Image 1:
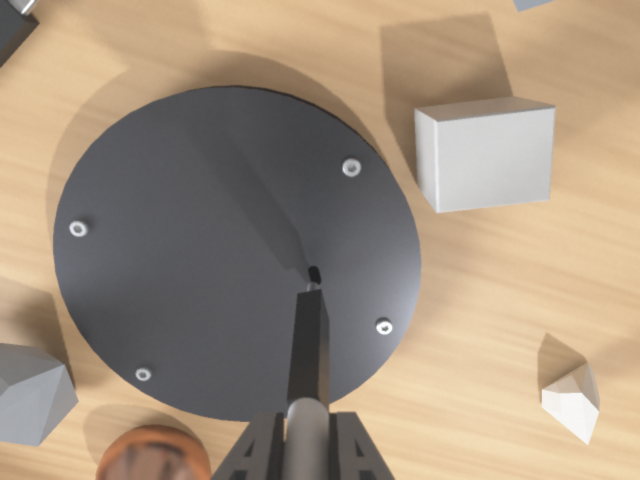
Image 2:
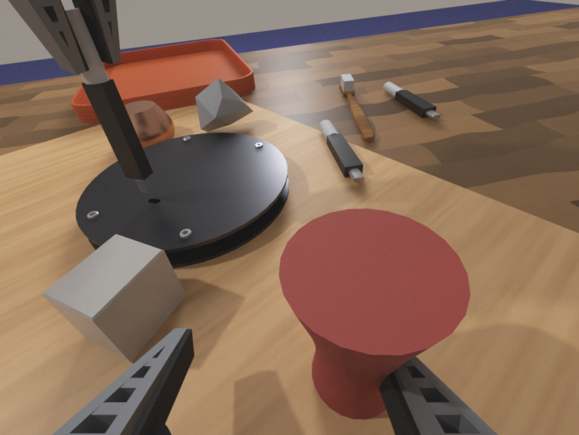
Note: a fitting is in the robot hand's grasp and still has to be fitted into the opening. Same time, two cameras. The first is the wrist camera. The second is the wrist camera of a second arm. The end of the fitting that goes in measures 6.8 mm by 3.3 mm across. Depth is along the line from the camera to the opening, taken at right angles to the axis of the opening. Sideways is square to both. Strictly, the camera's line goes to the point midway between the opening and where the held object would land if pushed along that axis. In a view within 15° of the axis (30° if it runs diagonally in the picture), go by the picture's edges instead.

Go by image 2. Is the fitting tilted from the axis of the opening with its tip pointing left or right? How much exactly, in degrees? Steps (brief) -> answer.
Tip at (147, 191)
50 mm back along its center line: (101, 90)
If it were straight, that would be at (100, 90)
The difference has a component of 1.2 px right
At about 2.71 px/mm, that's 1.2 / 2.71 = 0.4 mm
Its back end leans asin(0.4 / 50) = 0° that way
Final answer: 0 degrees
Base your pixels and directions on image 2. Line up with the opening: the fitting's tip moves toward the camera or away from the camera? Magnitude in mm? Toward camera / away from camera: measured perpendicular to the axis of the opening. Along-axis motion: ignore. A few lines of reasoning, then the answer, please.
Image 2: tip at (147, 191), opening at (154, 200)
Image 1: tip at (314, 291), opening at (314, 275)
Let g be the gap along the axis, d the offset away from image 2's camera, and s the offset to the right in image 2
s ≈ -1.2 mm
In image 2 it looks 5.7 mm out along the axis: 0.85 g + 0.52 d = 5.7
In image 1 it looks 4.8 mm out along the axis: 0.44 g + 0.81 d - 0.38 s = 4.8
Solving: g = 5.1 mm, d = 2.6 mm
Final answer: toward, 2.6 mm
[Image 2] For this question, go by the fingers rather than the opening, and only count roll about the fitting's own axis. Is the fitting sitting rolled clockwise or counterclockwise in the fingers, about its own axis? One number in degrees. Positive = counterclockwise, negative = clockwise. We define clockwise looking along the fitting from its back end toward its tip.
+13
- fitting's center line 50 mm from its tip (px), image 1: (308, 405)
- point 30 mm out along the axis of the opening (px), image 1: (313, 327)
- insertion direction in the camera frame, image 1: [0.00, -0.37, 0.93]
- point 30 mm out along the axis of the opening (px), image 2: (130, 148)
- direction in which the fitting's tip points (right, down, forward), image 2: [0.07, 0.77, 0.64]
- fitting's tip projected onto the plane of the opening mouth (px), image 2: (150, 199)
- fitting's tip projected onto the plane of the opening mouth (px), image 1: (314, 283)
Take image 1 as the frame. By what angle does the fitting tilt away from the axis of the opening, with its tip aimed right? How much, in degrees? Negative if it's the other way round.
+1
